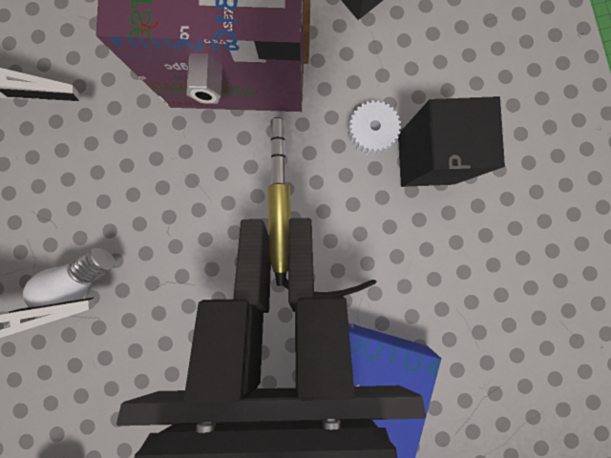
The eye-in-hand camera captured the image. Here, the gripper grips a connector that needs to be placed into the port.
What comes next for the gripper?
Swing the connector's rear end 3° left, pivoting on its leading end. Shift the connector 30.4 mm left and 2.9 mm closer to the camera. Then slide it straight in.
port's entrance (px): [203, 96]
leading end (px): [277, 119]
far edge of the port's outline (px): [204, 100]
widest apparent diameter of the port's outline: 18 px
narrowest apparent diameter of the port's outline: 8 px
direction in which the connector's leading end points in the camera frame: [-0.02, -1.00, 0.03]
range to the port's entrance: 12.2 cm
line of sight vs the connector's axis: 65°
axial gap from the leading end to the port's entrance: 3.5 mm
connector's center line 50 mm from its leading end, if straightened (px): [273, 231]
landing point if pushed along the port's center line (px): [277, 111]
